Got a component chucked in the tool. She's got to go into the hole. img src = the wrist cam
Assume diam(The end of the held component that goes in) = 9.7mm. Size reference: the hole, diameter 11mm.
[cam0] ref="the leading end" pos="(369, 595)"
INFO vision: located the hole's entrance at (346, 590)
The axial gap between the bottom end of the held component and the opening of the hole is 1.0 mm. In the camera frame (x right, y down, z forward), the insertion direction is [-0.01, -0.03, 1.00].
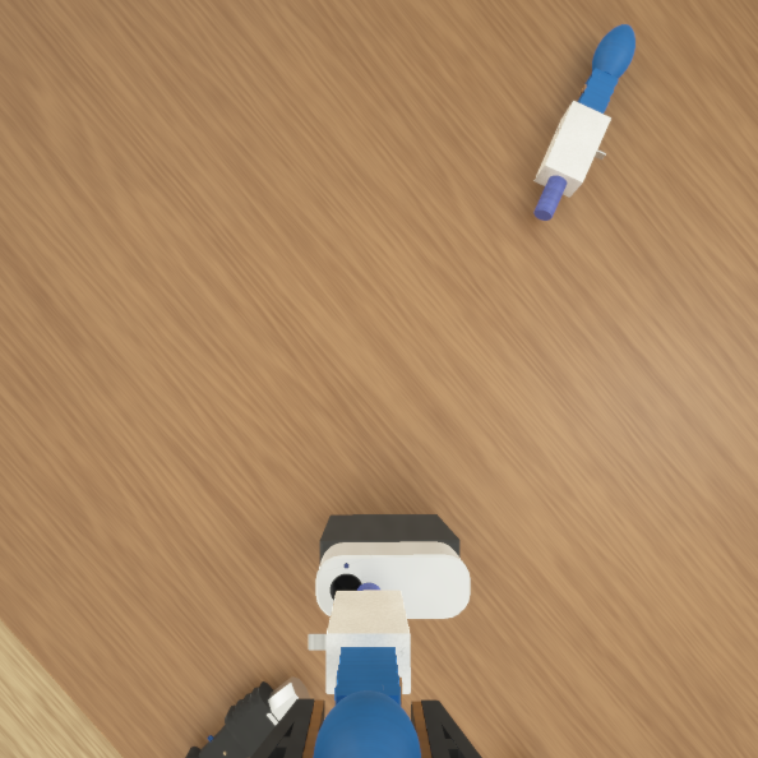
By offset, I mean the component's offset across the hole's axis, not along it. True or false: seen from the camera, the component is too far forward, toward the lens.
False
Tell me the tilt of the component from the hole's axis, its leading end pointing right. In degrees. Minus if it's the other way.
1
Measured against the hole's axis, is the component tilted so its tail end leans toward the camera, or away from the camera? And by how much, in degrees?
toward, 1°
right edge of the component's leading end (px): (381, 595)
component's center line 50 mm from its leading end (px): (368, 658)
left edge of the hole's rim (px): (331, 589)
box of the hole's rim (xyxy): [331, 575, 361, 604]
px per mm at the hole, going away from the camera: 2.7
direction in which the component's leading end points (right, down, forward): [0.00, -0.01, 1.00]
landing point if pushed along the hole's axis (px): (369, 594)
